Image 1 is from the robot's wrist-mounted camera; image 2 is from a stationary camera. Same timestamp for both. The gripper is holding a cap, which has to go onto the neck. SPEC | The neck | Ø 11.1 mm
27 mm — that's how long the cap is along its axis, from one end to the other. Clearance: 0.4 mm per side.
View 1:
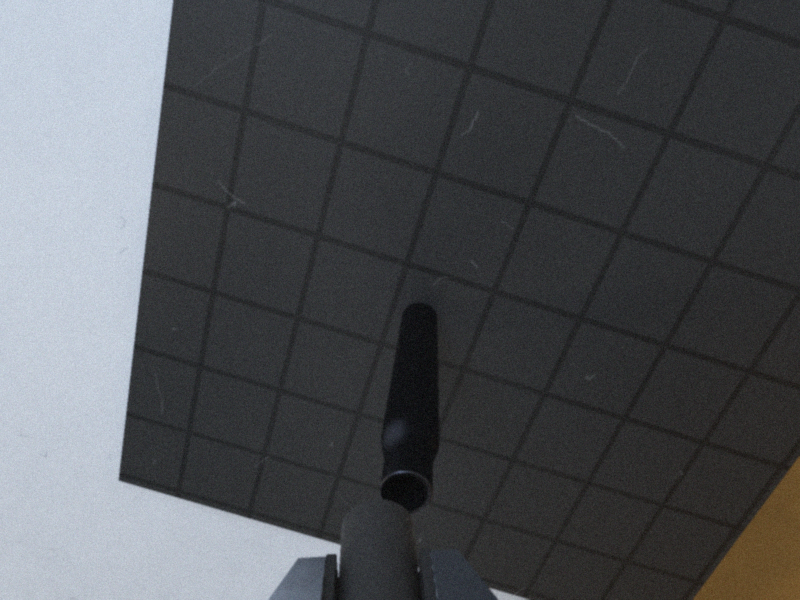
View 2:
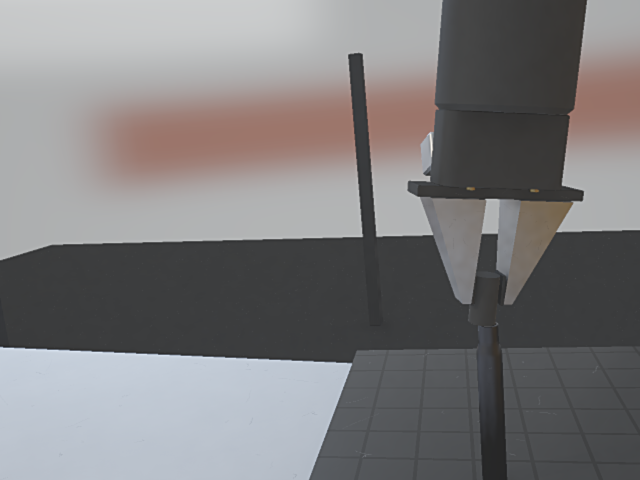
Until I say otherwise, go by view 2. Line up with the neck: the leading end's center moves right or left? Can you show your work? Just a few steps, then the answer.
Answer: Leading end at [481, 322], neck at [488, 323]
Gap along the axis ≈ 3.4 mm
Pushed straight on, it lands at [481, 328]
Its miss has a component of 6.3 px left
Scale that way ≈ 1.84 px/mm
Offset = 6.3 / 1.84 = 3.4 mm
Answer: Right
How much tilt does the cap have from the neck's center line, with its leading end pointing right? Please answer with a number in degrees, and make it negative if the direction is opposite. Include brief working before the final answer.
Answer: Leading end at [481, 322]
20 mm back along its center line: [485, 287]
If it were straight, that would be at [480, 287]
The difference has a component of 5.0 px right
At about 1.88 px/mm, that's 5.0 / 1.88 = 2.7 mm
Its tail end leans asin(2.7 / 20) = 8° that way, so its leading end points left
Answer: -8
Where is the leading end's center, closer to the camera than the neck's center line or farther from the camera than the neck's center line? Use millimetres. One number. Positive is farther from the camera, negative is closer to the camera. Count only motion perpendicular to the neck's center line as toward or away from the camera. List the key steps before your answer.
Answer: View 2: leading end at [481, 322], neck at [488, 323]
View 1: leading end at [377, 526], neck at [406, 493]
Let g be the gap along the axis, d the offset away from view 2's camera, and s the offset to the right in view 2
s ≈ -3.4 mm
In view 2 it looks 0.9 mm out along the axis: 0.94 g + 0.33 d = 0.9
In view 1 it looks 6.7 mm out along the axis: 0.67 g - 0.71 d + 0.2 s = 6.7
Solving: g = 3.5 mm, d = -7.1 mm
Answer: -7.1
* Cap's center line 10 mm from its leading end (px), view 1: [378, 569]
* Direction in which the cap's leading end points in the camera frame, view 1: [-0.06, -0.36, 0.93]
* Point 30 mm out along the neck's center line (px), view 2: [485, 272]
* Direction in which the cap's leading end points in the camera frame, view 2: [-0.04, 0.98, 0.20]
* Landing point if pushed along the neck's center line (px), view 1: [379, 513]
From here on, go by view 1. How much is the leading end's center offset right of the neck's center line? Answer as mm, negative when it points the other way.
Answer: -5.1
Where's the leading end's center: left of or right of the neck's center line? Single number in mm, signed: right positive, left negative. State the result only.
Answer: -5.1
